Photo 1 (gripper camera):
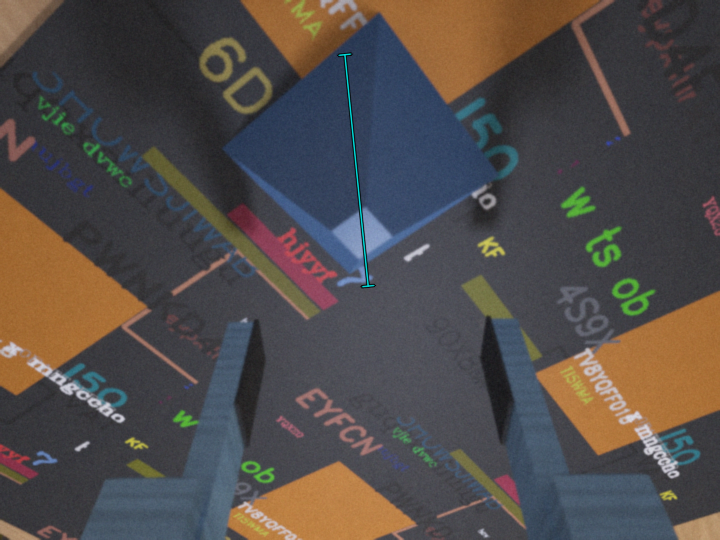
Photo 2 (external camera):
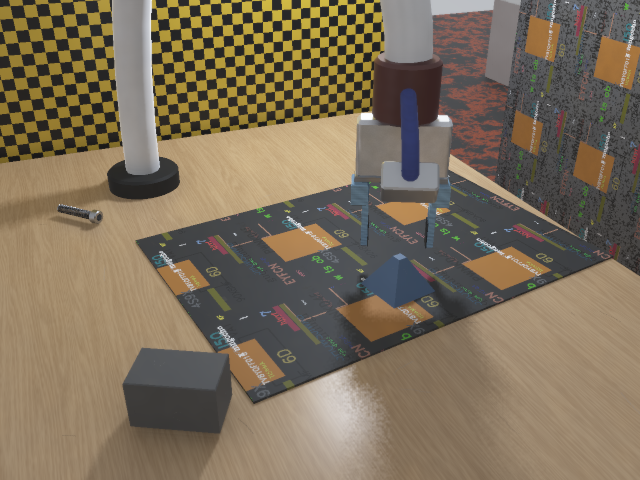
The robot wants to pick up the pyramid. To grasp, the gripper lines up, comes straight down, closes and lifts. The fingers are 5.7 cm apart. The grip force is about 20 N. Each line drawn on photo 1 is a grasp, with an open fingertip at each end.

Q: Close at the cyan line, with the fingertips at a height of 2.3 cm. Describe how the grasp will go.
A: It slips out of the fingers as they lift.

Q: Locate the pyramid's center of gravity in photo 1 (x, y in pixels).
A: (362, 180)
